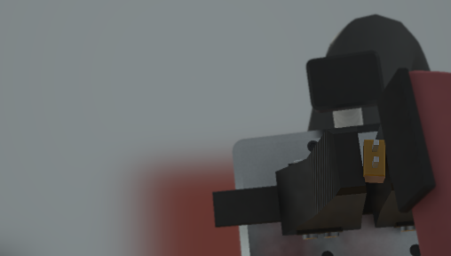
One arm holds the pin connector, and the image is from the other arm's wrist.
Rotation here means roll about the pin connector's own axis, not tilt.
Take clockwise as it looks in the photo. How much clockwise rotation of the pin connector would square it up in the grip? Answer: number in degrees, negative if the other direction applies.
-8.6
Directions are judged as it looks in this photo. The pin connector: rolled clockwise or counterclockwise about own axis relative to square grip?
Clockwise
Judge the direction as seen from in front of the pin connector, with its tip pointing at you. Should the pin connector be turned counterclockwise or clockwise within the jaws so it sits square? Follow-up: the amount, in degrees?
Counterclockwise, 8.6°
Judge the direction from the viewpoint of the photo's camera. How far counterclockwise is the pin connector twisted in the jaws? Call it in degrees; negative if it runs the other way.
-8.6
